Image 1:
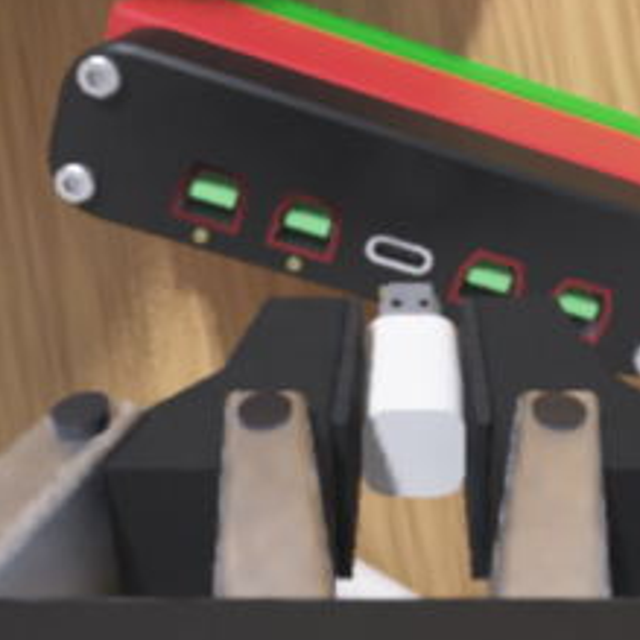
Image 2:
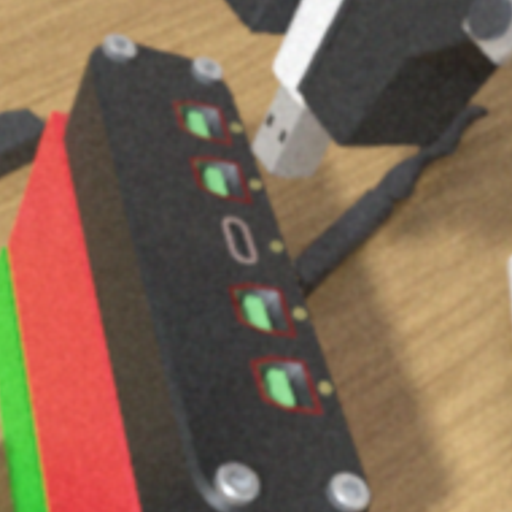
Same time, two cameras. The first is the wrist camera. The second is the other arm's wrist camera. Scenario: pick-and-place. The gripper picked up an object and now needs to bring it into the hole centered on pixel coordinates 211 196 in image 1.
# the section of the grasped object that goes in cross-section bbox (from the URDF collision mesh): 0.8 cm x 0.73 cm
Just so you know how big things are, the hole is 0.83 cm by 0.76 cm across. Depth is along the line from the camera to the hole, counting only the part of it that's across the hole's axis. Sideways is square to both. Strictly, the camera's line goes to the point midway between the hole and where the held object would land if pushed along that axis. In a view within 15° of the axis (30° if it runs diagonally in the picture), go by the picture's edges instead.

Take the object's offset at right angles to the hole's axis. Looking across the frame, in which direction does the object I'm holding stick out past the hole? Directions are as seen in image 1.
To the right.
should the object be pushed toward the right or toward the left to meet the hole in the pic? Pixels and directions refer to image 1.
toward the left
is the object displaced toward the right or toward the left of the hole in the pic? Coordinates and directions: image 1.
toward the right
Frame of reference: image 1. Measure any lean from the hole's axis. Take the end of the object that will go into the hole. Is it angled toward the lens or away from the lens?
Away from the lens
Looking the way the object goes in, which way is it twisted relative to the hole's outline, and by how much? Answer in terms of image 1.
Counterclockwise, 19°
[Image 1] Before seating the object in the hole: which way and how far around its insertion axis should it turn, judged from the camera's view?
clockwise 19°
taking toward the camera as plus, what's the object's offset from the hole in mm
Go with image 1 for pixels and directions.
-1.5 mm
